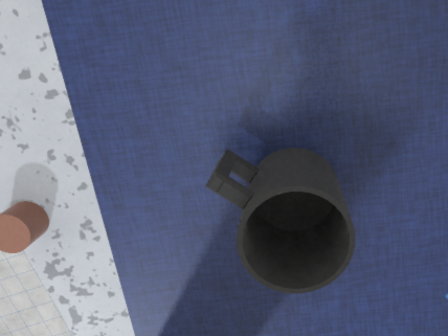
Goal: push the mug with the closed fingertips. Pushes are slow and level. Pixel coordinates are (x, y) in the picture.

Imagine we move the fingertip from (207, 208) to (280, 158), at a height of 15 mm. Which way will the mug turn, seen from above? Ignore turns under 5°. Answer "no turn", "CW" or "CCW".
CW

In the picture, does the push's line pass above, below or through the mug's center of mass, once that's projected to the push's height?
Above it

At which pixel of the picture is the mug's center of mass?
(287, 205)

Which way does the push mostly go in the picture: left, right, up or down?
right
